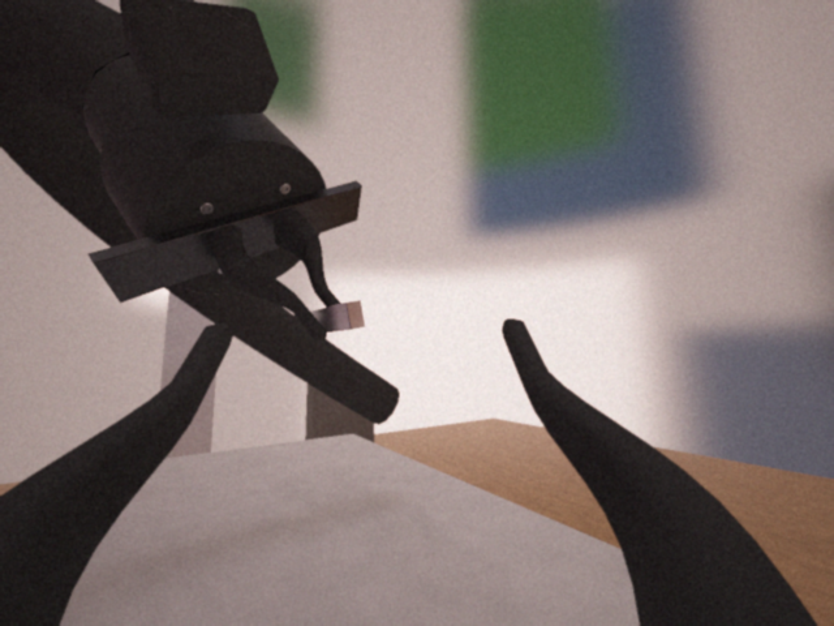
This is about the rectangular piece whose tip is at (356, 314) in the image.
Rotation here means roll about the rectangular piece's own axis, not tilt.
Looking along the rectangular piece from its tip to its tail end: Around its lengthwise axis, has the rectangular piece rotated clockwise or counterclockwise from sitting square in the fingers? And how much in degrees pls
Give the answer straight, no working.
Clockwise, 17°
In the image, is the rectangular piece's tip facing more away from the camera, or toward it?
Toward
